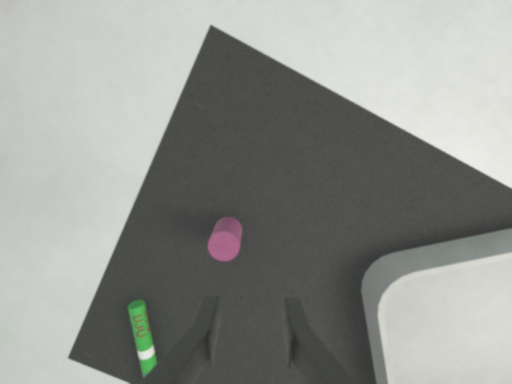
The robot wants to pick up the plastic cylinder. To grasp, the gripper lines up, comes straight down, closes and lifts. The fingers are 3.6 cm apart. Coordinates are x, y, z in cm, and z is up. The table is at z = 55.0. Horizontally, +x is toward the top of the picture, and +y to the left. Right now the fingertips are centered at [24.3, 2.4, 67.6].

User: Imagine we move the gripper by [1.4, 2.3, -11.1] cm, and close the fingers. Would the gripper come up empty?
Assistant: No

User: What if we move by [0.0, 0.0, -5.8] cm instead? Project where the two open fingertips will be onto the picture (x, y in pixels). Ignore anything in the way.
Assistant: [229, 264] and [275, 265]
